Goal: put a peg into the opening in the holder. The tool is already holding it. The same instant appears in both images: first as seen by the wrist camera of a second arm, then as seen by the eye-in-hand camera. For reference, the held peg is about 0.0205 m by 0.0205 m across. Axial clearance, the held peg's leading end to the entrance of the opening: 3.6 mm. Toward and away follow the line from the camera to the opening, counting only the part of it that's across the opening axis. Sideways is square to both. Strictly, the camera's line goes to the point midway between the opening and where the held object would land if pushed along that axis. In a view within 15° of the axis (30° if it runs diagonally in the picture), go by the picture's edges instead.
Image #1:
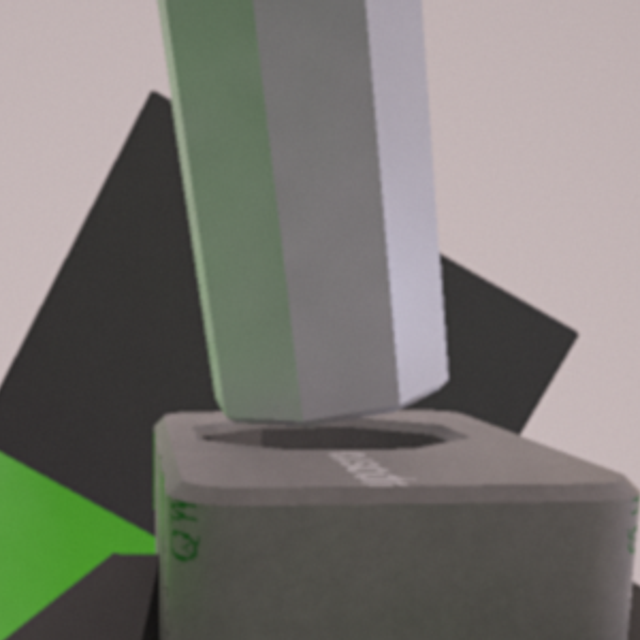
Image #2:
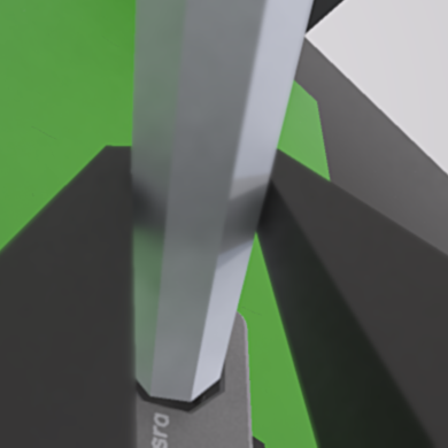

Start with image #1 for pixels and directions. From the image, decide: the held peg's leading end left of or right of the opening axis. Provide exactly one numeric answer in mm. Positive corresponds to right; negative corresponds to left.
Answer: 0

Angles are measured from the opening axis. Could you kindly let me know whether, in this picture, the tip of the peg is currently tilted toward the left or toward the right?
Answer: The tip is tilted toward the right.

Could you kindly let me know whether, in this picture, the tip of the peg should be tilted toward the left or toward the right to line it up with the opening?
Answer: The tip should be tilted toward the left.

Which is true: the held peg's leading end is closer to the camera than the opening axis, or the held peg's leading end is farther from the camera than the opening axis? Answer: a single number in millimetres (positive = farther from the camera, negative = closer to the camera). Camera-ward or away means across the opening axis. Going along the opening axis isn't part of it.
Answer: -2

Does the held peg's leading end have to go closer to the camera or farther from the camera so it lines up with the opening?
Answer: Farther

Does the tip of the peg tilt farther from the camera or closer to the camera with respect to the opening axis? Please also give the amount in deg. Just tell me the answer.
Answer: Farther, 9 degrees

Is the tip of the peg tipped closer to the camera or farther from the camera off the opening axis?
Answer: Farther
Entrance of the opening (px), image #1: (326, 431)
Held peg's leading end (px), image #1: (328, 396)
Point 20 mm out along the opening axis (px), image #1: (331, 215)
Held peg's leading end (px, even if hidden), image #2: (173, 355)
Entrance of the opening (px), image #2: (170, 357)
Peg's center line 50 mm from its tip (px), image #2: (192, 206)
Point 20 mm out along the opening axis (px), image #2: (192, 301)
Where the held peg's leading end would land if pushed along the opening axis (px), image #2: (169, 364)
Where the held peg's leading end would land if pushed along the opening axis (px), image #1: (327, 434)

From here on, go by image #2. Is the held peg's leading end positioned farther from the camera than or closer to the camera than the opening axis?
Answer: Closer
